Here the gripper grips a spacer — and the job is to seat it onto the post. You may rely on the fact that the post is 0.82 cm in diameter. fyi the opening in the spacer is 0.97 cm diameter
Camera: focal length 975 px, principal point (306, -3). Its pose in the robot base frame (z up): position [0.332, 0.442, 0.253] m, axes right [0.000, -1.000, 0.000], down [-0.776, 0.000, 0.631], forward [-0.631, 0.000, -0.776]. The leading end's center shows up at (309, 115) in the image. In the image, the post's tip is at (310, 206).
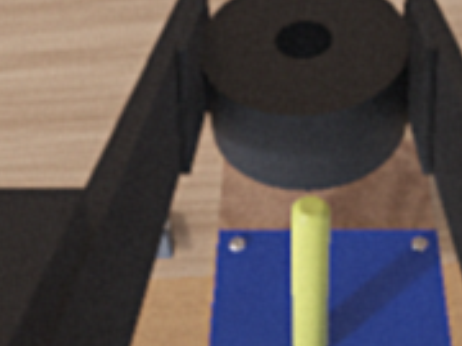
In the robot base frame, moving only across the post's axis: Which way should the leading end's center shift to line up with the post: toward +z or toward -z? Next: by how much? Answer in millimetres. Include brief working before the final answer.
Move to the right ≈ 0.4 mm, along [0.00, -1.00, 0.01]
Move further from the camera ≈ 11.7 mm, along [0.00, -0.01, -1.00]
z: 0.4 × 0.01 + 11.7 × -1.0 = -11.7 mm
Answer: -z, 11.7 mm
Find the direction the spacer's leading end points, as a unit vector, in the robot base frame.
[-1.00, -0.05, 0.00]
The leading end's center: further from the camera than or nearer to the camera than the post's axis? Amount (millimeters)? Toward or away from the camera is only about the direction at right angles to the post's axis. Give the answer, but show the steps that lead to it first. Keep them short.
Leading end at (309, 115), post at (310, 206)
Gap along the axis ≈ 40.0 mm
Pushed straight on, it lands at (308, 252)
Its miss has a component of 45.4 px nearer to the camera
Scale that way ≈ 3.89 px/mm
Offset = 45.4 / 3.89 = 11.7 mm
Answer: Nearer, 11.7 mm
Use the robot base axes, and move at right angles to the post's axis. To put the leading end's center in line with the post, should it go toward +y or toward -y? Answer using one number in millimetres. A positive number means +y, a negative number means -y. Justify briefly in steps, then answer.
Move to the right ≈ 0.4 mm, along [0.00, -1.00, 0.01]
Move further from the camera ≈ 11.7 mm, along [0.00, -0.01, -1.00]
y: 0.4 × -1.0 + 11.7 × -0.01 = -0.5 mm
Answer: -0.5
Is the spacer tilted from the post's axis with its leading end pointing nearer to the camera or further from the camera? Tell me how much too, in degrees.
0 deg
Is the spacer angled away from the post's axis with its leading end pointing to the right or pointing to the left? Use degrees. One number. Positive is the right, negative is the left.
+3
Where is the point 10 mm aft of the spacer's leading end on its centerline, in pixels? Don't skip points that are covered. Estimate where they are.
(306, 74)
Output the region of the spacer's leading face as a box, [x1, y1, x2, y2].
[211, 49, 407, 192]
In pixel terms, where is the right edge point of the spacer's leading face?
(407, 112)
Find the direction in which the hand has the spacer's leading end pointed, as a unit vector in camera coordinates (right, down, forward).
[0.05, 0.77, 0.63]
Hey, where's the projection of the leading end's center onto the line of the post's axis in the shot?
(311, 70)
